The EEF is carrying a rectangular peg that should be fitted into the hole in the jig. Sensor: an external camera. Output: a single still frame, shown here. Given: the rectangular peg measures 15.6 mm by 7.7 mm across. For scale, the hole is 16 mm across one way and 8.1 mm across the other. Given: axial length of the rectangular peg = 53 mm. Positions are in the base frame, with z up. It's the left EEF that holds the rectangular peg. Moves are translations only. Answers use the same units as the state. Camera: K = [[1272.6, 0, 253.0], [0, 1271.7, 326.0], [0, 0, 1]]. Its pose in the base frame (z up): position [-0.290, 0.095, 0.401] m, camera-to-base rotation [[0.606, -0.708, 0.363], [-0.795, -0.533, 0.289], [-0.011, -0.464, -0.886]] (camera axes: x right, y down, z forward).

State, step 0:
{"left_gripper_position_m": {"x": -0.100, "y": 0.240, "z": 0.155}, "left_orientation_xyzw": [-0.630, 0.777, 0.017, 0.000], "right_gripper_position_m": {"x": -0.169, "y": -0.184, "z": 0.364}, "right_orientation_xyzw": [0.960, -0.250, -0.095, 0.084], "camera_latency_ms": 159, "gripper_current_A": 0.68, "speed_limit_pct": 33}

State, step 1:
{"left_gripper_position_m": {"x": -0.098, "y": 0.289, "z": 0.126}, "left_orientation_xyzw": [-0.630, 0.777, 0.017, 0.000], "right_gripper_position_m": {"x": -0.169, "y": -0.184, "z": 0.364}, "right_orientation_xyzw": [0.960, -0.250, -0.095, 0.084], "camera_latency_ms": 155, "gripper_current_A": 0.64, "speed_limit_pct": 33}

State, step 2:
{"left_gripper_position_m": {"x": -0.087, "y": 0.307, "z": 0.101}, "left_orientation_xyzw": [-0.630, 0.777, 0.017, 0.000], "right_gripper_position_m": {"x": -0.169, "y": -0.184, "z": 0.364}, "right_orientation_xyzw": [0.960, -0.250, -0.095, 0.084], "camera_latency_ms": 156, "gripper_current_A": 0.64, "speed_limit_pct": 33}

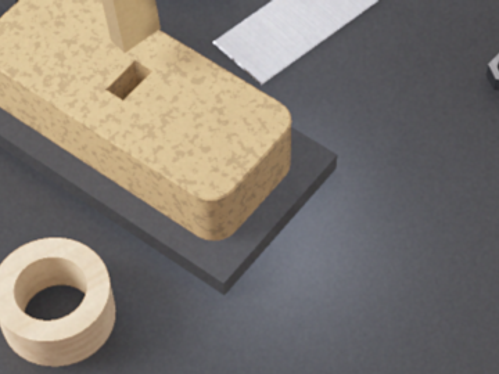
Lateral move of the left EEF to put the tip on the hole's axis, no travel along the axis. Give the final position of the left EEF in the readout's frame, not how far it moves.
{"x": -0.097, "y": 0.303, "z": 0.101}
